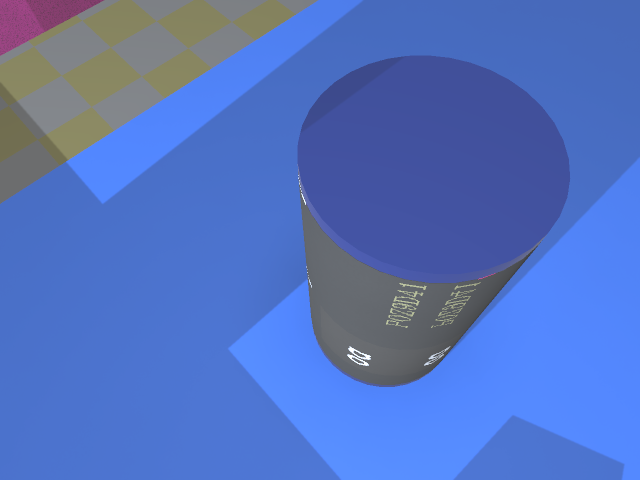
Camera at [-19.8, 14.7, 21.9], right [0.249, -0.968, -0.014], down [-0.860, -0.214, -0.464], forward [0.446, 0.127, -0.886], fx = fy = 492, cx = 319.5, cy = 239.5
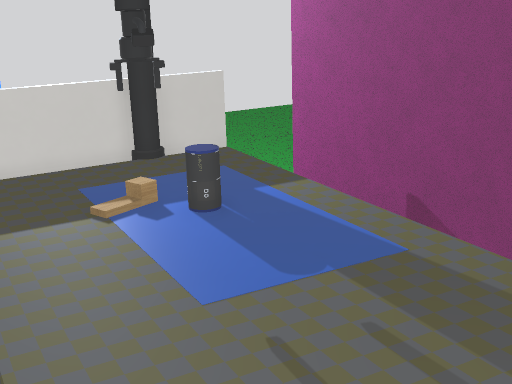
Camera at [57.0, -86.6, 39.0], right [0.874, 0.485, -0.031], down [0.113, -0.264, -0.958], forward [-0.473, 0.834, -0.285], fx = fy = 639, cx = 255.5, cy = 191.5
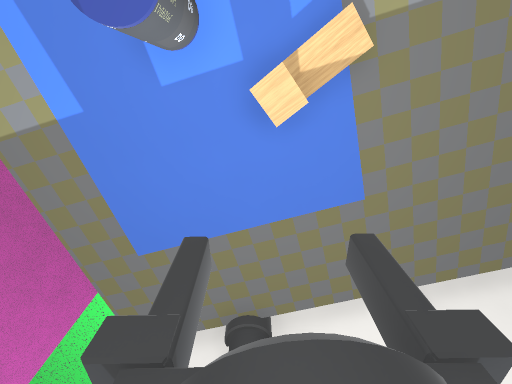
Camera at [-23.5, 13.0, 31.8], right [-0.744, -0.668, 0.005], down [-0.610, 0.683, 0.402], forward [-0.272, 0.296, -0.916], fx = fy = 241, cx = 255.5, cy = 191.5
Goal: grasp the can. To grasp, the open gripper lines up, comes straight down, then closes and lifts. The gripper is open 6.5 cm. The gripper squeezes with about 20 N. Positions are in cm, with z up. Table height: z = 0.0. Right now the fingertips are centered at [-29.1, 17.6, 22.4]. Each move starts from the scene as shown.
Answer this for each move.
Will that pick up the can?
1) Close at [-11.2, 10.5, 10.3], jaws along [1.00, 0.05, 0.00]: No
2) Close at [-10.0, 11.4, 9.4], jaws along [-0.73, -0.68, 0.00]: No
